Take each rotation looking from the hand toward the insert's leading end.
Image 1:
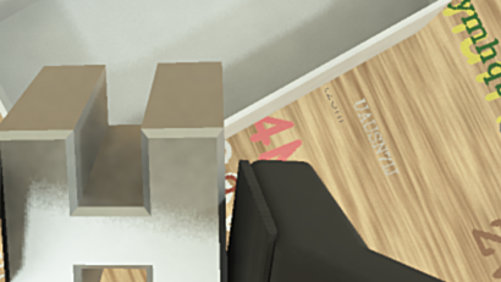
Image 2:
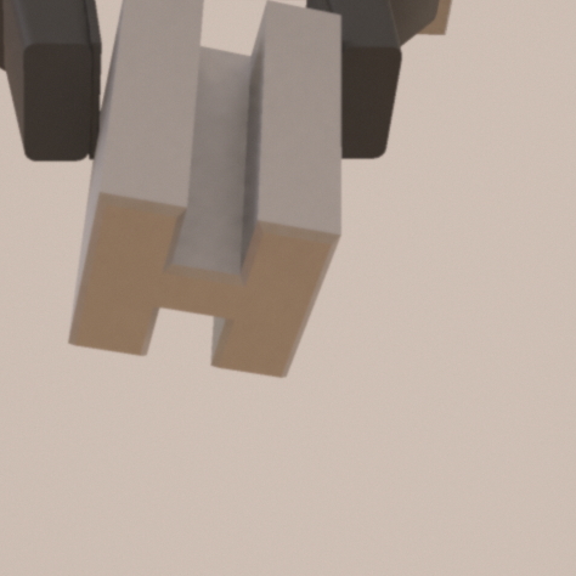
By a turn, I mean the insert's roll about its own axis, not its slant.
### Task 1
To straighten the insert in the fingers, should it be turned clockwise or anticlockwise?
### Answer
Clockwise
